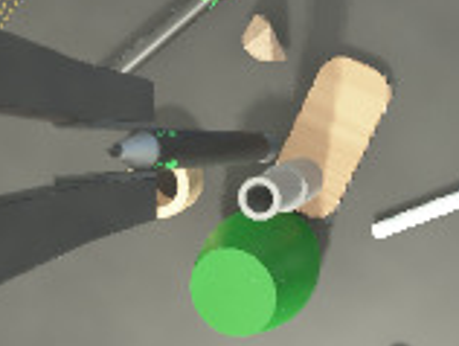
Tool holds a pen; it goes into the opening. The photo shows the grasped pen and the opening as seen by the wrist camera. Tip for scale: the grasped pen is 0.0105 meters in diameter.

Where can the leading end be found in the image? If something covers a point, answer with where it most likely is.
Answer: (264, 147)
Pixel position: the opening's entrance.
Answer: (259, 198)
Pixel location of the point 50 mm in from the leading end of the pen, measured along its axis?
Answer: (209, 148)
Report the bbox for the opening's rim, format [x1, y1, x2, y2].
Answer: [244, 183, 273, 213]
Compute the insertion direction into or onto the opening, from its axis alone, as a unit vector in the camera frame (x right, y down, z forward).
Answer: [0.34, -0.05, 0.94]
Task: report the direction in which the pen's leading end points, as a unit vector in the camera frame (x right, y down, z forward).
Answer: [0.38, 0.00, 0.92]
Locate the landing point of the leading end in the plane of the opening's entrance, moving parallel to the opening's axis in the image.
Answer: (272, 145)
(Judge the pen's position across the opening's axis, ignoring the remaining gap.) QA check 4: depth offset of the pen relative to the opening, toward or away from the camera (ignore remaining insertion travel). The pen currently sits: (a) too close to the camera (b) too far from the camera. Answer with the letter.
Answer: a
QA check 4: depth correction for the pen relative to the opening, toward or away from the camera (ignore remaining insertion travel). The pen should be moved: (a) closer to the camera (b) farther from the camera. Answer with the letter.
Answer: b
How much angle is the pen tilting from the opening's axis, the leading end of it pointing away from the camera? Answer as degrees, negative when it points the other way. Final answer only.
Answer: -1
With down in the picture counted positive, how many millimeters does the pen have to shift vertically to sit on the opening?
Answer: 16.7 mm
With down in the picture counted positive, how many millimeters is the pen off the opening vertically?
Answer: -16.7 mm
